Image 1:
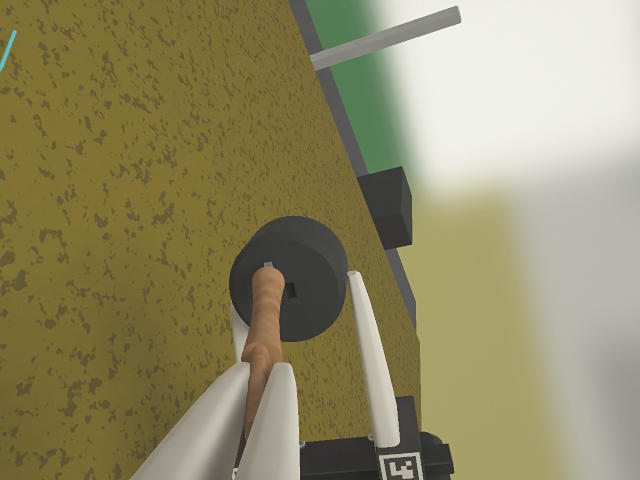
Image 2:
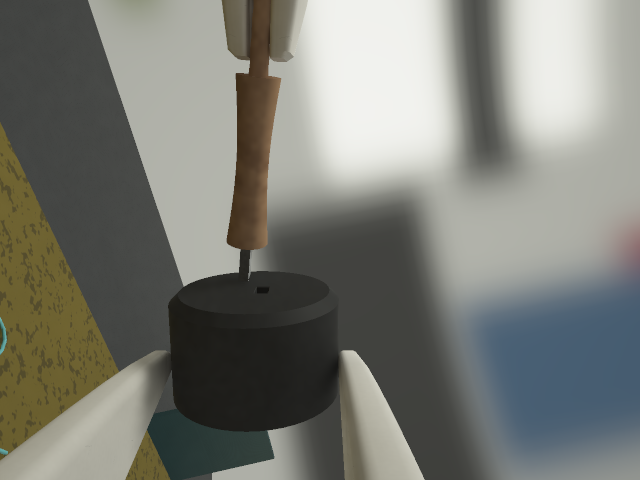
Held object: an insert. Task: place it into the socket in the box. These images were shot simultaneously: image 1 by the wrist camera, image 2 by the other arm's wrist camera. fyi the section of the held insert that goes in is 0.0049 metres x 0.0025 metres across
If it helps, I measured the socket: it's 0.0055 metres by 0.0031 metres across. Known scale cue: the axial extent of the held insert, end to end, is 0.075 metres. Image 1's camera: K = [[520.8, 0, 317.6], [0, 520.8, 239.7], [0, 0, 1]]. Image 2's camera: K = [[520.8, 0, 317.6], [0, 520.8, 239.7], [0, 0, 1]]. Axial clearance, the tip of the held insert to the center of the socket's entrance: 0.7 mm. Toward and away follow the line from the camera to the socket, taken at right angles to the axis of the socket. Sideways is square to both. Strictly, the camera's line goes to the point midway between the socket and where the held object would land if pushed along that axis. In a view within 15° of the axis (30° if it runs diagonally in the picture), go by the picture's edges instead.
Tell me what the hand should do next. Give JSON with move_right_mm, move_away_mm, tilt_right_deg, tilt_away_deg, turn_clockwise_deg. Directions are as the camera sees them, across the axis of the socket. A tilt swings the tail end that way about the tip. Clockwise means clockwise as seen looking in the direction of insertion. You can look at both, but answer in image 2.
{"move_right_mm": 4.2, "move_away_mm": -9.7, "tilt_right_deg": -5, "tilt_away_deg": 10, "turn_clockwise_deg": 0}
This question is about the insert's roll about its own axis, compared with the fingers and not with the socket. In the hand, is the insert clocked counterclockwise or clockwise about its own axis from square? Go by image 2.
Counterclockwise
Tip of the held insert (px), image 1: (269, 268)
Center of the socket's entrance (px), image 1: (290, 290)
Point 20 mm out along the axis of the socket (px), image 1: (281, 315)
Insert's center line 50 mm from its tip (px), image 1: (262, 360)
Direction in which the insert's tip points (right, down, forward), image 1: [-0.05, -0.41, 0.91]
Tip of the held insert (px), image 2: (244, 277)
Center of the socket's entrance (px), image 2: (261, 289)
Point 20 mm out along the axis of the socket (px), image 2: (260, 207)
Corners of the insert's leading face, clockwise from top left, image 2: (241, 272), (250, 273), (248, 281), (238, 280)
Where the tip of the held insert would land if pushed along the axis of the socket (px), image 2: (244, 279)
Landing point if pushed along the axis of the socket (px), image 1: (269, 267)
